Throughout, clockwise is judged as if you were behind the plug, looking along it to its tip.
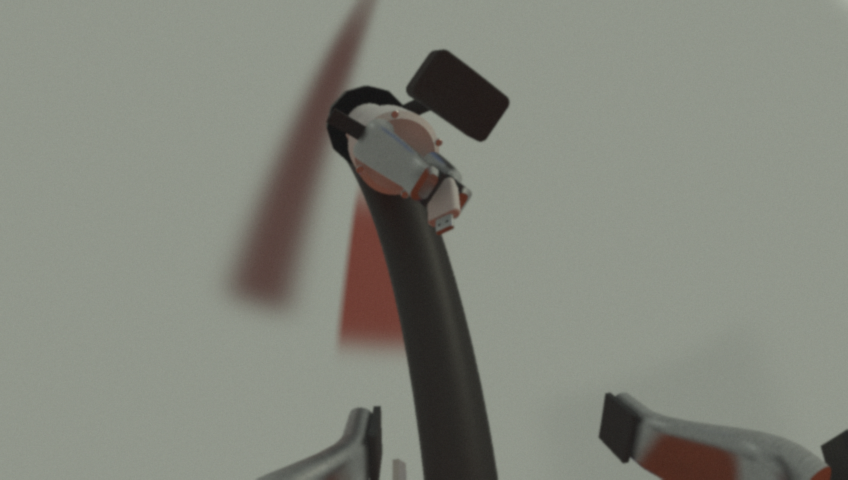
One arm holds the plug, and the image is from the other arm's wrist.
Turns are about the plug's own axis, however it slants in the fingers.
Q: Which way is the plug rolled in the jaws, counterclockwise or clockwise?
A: Counterclockwise

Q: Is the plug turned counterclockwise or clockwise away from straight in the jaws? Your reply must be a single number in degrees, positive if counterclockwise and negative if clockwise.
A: +18
